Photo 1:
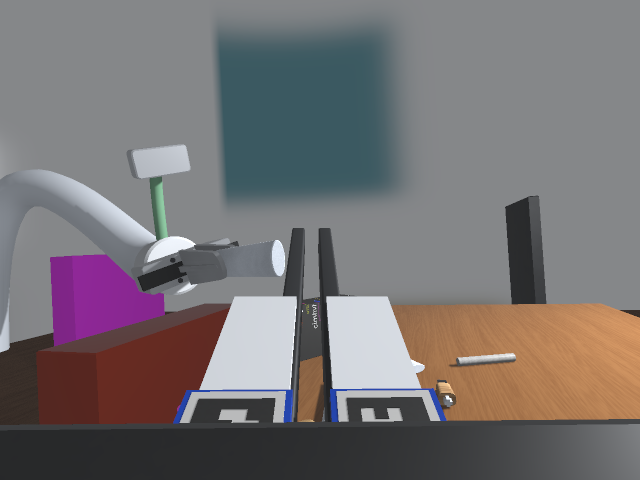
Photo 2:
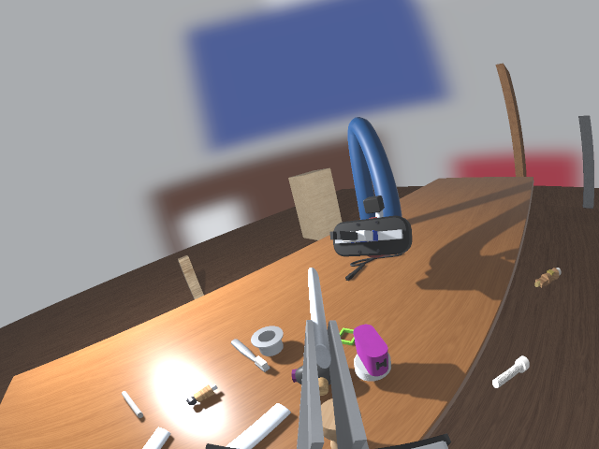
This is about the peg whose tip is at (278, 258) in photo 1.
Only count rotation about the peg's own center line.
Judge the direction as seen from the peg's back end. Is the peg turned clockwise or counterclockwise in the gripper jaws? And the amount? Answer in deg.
17° counterclockwise
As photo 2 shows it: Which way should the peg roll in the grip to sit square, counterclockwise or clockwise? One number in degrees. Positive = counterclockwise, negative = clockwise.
-17
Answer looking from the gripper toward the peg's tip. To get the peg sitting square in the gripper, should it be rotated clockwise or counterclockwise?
Clockwise
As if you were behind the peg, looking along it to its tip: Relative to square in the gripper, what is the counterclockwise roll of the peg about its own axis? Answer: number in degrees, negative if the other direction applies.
17
